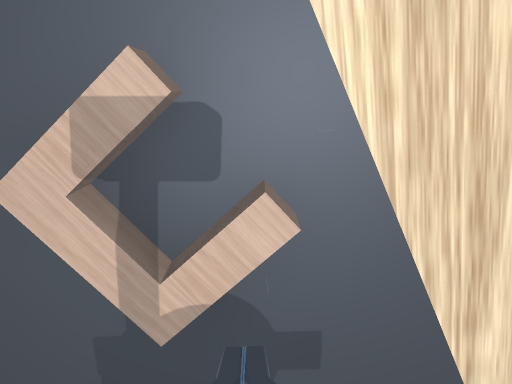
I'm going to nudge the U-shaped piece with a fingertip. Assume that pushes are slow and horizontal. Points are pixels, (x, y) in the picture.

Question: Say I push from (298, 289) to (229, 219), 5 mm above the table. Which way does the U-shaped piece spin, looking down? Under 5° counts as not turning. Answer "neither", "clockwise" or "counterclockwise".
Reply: counterclockwise
